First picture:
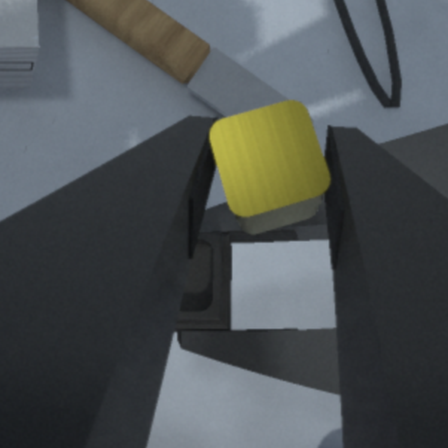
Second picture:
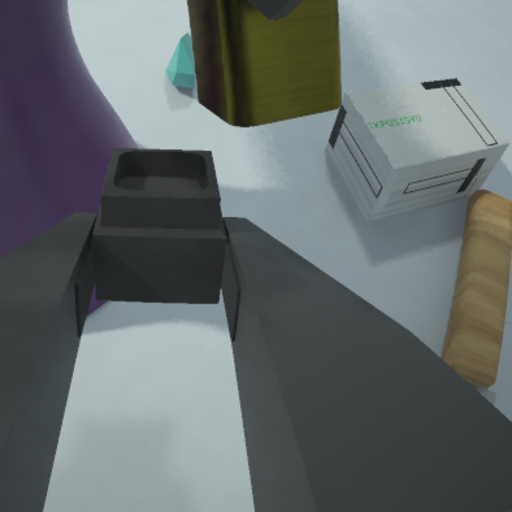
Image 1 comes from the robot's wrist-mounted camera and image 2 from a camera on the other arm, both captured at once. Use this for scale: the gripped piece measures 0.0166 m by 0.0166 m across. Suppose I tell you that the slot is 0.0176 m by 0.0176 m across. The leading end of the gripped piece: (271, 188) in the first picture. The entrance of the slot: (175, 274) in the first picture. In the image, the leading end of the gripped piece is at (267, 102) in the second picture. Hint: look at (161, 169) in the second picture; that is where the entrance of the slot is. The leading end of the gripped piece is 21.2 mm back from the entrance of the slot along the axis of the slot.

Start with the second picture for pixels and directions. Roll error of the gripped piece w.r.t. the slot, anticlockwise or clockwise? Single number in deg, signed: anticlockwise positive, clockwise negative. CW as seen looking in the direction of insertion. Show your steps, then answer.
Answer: Across its tip, its midline runs from (212, 112) to (317, 92)
Matched to the slot, that would run from (208, 108) to (324, 96)
So it's rolled about 16° anticlockwise
=> 16
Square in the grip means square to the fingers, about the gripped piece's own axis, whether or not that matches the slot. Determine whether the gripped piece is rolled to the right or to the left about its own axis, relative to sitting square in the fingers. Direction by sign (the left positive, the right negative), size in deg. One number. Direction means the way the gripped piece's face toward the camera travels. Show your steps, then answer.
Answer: Across its tip, its midline runs from (212, 112) to (317, 92)
Square in the fingers, that would run from (208, 106) to (325, 98)
So it's rolled about 21° to the right
=> -21
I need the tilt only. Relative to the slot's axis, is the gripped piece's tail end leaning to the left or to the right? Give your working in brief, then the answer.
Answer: Tip at (267, 102)
10 mm back along its center line: (262, 31)
If it were straight, that would be at (273, 31)
The difference has a component of 11.0 px to the left
At about 7.35 px/mm, that's 11.0 / 7.35 = 1.5 mm
Its tail end leans asin(1.5 / 10) = 9° that way, so its tip points to the right
=> Left
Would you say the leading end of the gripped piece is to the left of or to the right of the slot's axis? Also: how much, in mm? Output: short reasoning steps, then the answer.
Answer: Tip at (267, 102), slot at (161, 169)
Gap along the axis ≈ 21.2 mm
Pushed straight in, it lands at (252, 231)
Its miss has a component of 94.5 px to the right
Scale that way ≈ 5.72 px/mm
Offset = 94.5 / 5.72 = 16.5 mm
=> 16.5 mm right
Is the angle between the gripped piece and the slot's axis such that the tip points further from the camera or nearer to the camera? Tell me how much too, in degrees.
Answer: 1° nearer
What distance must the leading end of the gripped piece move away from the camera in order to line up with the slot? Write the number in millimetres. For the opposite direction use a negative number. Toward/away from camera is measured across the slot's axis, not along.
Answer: 20.4
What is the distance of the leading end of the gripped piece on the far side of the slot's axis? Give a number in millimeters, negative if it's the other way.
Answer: -20.4
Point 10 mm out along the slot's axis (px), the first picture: (169, 266)
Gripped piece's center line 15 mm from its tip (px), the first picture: (270, 173)
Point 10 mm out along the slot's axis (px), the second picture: (163, 120)
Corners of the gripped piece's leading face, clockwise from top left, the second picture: (193, 98), (290, 81), (350, 107), (236, 130)
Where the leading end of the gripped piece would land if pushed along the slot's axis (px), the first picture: (269, 215)
